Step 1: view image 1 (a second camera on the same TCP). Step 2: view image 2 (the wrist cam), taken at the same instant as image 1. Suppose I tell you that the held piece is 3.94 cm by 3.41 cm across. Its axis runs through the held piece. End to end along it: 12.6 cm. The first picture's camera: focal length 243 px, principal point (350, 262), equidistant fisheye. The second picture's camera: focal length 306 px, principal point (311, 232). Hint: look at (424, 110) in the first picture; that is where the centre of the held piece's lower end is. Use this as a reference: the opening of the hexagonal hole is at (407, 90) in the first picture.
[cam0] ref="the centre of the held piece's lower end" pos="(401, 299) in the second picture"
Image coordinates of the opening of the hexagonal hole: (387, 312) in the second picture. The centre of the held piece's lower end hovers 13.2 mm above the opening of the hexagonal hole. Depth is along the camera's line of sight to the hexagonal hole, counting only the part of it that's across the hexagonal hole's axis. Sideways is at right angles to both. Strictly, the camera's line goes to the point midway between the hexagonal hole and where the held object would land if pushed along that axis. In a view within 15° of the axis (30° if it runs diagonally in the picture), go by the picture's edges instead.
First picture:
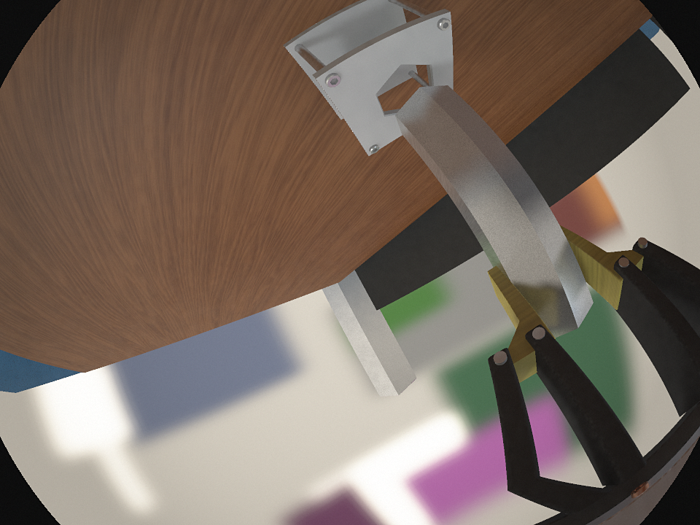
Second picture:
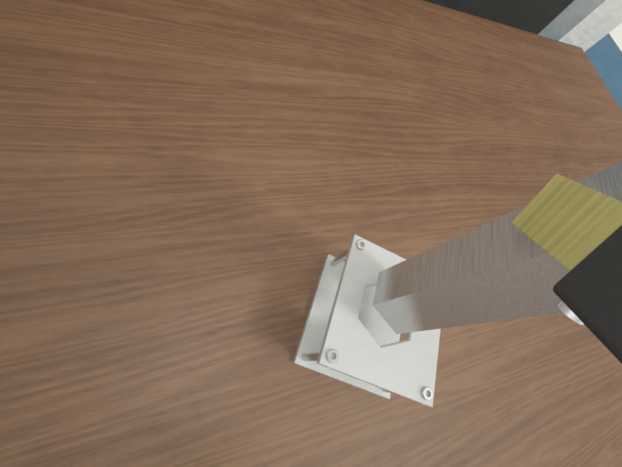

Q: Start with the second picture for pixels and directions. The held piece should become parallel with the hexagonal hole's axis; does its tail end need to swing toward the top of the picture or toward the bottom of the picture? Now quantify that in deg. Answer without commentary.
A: 0.0°
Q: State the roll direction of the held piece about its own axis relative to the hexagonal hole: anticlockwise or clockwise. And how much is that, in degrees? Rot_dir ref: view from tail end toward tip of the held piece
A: 1.3° anticlockwise
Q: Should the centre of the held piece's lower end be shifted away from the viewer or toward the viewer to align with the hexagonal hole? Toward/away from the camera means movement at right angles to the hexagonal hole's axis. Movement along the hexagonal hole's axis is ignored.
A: toward
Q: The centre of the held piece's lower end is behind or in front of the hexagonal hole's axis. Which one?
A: behind
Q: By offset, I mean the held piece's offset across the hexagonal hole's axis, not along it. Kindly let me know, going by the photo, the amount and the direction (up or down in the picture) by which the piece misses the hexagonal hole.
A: Up, 5 mm
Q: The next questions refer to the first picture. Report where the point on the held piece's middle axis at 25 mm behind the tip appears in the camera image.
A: (453, 141)
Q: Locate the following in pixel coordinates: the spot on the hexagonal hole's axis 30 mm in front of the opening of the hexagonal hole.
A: (442, 125)
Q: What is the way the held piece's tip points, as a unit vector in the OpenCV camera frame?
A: [-0.47, -0.86, 0.20]
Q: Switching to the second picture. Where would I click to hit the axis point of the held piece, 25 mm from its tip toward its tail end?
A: (432, 290)
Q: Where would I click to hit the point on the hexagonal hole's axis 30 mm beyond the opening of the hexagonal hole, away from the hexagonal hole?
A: (421, 304)
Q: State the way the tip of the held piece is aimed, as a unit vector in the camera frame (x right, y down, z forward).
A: [-0.36, 0.36, 0.86]
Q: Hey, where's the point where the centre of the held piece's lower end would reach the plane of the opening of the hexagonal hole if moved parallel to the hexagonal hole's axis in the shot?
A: (388, 303)
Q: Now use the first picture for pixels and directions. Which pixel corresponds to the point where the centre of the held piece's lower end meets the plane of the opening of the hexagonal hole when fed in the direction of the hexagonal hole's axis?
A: (410, 96)
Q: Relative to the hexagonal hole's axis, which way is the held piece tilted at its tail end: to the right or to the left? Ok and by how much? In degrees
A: 0.0°
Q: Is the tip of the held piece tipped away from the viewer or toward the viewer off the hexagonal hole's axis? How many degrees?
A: 0.0°
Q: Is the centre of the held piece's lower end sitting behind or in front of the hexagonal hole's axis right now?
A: behind
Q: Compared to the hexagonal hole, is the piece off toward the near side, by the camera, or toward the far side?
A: Toward the far side, 5 mm.
